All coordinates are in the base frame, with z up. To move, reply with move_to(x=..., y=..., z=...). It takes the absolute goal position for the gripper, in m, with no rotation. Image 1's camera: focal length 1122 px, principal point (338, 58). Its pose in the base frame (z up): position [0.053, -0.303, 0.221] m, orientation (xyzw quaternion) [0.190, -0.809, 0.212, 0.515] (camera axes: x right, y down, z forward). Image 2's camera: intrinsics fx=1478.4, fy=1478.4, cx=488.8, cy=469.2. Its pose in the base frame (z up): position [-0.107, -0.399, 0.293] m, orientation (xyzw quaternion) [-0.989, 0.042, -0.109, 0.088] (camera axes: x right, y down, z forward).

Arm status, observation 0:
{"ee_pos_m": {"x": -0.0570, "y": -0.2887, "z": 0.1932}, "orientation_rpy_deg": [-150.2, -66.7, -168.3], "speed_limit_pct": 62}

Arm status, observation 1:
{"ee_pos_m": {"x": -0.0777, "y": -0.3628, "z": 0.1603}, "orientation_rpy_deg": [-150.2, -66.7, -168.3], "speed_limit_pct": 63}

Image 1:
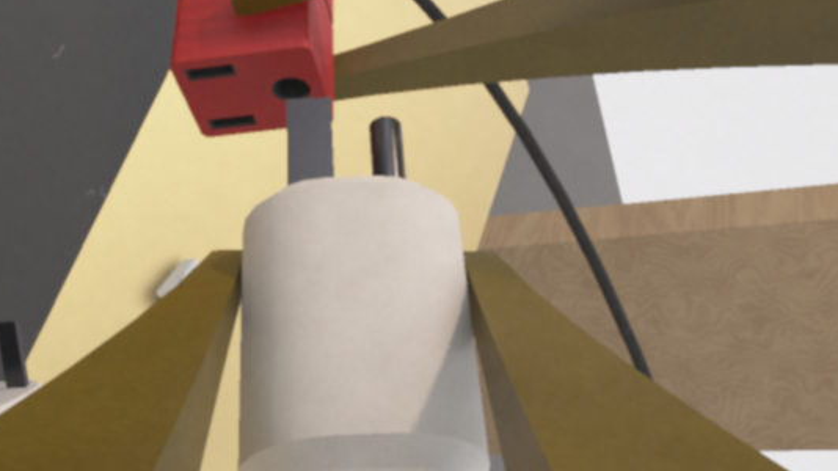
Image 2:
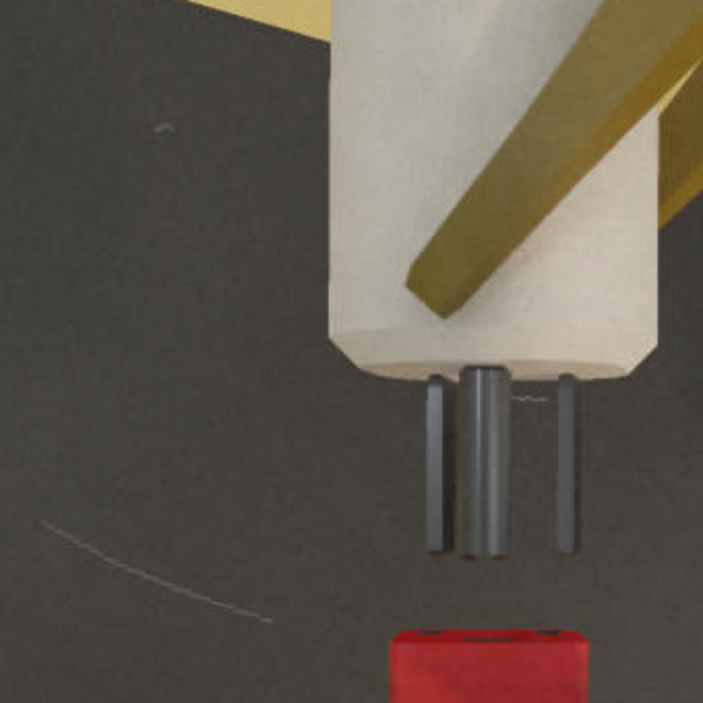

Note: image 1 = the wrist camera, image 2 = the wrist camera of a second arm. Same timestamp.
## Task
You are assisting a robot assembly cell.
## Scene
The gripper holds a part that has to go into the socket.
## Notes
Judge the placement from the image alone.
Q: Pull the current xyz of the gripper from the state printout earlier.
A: {"x": -0.0777, "y": -0.3628, "z": 0.1603}
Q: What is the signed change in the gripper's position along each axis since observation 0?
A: {"x": -0.0207, "y": -0.0741, "z": -0.0329}
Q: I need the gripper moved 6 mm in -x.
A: move_to(x=-0.0837, y=-0.3628, z=0.1603)
